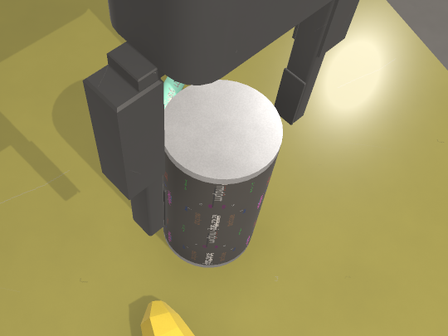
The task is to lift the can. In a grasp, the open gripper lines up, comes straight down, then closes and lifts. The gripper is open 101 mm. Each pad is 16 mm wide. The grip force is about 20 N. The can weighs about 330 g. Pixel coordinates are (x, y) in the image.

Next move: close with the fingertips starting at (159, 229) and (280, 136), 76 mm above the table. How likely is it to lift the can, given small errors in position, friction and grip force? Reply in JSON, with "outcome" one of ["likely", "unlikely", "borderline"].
{"outcome": "likely"}
